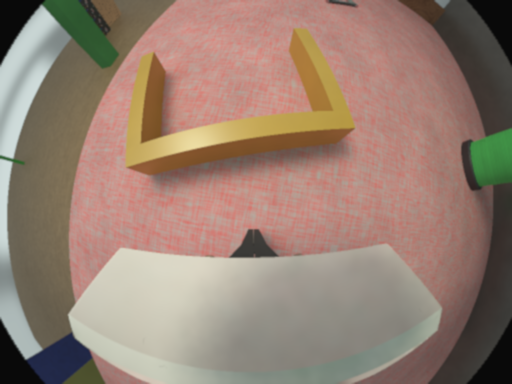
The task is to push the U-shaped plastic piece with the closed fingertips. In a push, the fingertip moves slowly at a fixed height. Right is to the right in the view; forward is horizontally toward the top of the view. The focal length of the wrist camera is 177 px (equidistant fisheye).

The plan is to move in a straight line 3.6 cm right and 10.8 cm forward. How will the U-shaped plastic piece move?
It slides, and turns counterclockwise by about 20° (seen from above).

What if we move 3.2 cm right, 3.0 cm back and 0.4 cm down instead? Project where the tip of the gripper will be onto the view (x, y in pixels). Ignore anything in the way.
(297, 268)

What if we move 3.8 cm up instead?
(253, 241)
